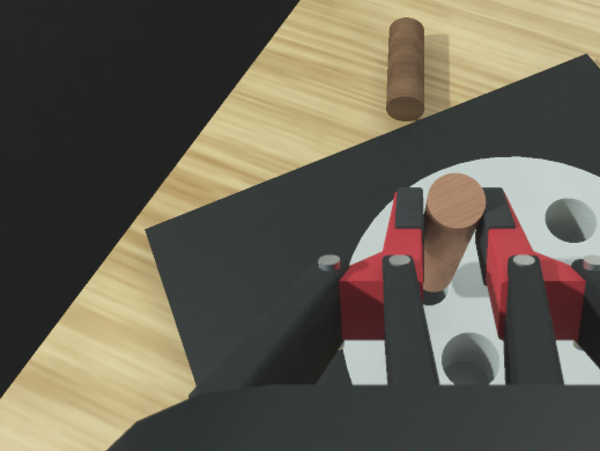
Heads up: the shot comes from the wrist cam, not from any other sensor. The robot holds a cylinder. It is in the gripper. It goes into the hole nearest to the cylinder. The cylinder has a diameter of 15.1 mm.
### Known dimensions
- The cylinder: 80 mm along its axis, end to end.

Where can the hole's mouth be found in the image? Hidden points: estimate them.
[429, 286]

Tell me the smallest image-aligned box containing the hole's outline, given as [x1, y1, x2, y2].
[409, 268, 448, 304]

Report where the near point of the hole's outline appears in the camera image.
[428, 304]

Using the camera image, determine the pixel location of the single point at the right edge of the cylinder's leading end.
[453, 273]

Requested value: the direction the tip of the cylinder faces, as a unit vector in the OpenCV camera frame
[-0.05, 0.31, 0.95]

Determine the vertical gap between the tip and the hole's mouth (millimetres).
14.5 mm

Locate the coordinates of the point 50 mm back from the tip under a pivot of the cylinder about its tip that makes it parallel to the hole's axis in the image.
[437, 203]

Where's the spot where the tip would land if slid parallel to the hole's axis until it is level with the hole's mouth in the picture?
[432, 287]

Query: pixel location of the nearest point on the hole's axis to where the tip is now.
[429, 270]

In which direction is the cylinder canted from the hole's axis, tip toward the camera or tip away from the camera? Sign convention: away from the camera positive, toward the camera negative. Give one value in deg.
11

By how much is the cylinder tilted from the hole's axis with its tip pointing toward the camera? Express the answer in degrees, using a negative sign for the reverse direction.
-11

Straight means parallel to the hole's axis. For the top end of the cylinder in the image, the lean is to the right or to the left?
right
